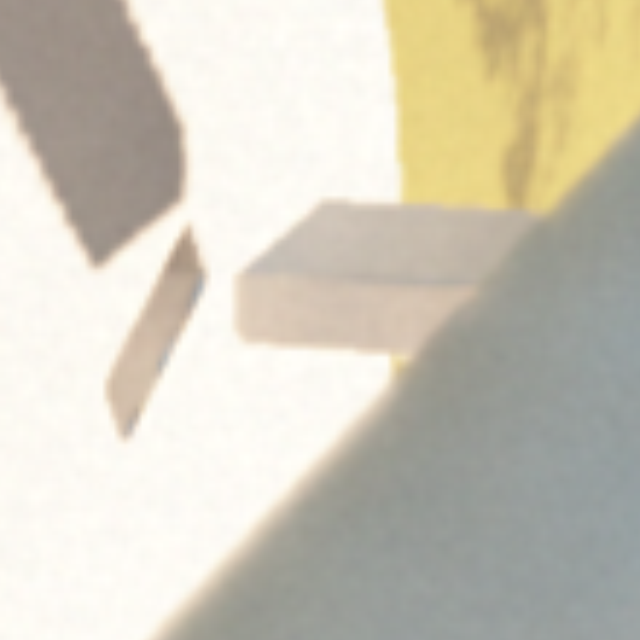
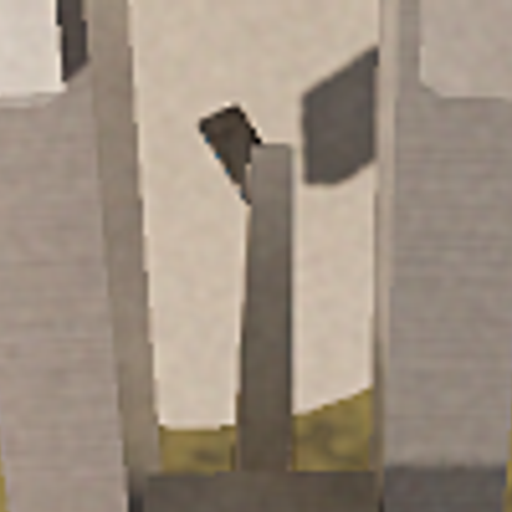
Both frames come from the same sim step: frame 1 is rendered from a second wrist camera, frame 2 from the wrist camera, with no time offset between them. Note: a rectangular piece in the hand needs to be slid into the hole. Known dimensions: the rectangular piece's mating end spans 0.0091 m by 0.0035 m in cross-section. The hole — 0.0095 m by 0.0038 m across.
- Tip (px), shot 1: [273, 268]
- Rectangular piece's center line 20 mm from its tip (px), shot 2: [270, 301]
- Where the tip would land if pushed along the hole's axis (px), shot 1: [172, 261]
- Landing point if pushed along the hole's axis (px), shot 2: [274, 170]
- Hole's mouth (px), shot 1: [158, 328]
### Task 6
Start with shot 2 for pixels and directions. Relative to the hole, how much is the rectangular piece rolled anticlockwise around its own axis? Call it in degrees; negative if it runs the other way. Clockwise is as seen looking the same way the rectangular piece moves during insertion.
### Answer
-27
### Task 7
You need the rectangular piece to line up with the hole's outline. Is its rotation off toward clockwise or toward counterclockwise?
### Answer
It's off toward clockwise.
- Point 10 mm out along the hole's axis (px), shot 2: [240, 206]
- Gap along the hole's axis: 4.3 mm
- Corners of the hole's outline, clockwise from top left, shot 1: [192, 213], [209, 275], [124, 447], [104, 385]
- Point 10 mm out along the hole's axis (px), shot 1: [397, 344]
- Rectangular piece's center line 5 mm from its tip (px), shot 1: [391, 276]
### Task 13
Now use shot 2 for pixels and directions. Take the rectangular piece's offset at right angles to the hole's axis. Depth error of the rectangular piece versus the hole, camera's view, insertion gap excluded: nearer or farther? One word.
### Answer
farther
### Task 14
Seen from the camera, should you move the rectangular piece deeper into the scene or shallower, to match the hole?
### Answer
Shallower
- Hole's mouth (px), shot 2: [244, 156]
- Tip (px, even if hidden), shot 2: [273, 191]
